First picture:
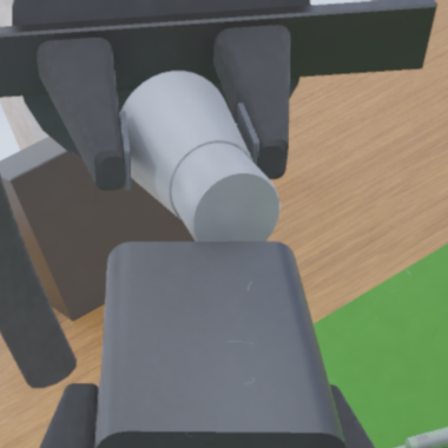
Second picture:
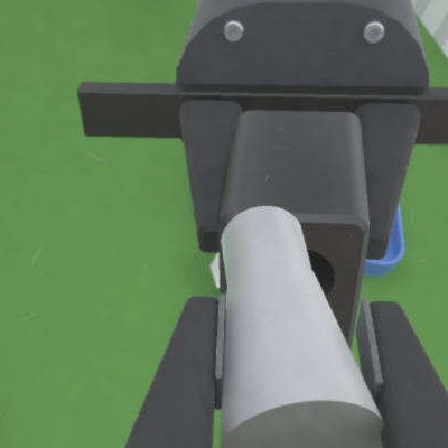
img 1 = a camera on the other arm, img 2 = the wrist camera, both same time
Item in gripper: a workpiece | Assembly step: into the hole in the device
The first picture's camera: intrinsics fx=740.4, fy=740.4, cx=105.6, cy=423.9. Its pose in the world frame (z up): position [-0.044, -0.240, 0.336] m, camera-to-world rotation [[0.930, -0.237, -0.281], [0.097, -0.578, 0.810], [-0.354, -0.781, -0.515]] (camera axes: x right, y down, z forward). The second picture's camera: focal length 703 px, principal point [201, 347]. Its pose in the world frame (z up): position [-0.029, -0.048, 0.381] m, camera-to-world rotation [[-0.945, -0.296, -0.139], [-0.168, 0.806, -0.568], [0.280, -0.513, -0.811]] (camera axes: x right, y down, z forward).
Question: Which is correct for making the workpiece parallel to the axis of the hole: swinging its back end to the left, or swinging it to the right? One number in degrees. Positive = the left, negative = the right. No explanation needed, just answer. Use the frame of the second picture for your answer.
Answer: +11
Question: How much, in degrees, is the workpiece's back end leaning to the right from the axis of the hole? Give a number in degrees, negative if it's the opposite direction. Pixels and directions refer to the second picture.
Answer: +11
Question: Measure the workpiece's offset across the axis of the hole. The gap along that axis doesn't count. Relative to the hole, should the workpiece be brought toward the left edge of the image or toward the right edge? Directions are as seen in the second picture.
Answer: It should be brought toward the right edge.
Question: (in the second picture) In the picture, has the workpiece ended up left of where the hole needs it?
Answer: Yes
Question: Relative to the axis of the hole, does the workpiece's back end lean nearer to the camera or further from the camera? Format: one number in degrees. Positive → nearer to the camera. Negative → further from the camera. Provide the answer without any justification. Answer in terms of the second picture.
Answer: -7
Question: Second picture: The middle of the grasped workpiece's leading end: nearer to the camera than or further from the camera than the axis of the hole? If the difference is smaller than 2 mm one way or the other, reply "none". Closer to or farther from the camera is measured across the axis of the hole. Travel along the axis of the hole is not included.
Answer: Nearer
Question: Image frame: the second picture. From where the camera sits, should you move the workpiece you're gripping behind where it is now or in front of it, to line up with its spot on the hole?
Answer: Behind
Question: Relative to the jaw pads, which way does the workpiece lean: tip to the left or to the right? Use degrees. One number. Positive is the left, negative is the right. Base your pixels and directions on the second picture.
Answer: +8
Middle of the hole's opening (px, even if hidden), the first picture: [187, 316]
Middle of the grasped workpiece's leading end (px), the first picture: [236, 217]
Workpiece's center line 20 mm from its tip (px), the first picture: [201, 171]
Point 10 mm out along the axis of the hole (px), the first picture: [184, 279]
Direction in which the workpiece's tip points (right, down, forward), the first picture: [0.16, 0.60, -0.78]
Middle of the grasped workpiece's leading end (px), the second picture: [260, 235]
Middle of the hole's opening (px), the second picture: [297, 278]
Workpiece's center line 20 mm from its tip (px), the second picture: [278, 326]
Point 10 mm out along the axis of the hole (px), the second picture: [296, 314]
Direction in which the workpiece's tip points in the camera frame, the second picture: [-0.08, -0.78, 0.62]
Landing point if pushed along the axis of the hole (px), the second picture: [262, 216]
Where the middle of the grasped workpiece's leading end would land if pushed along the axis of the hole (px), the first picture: [240, 237]
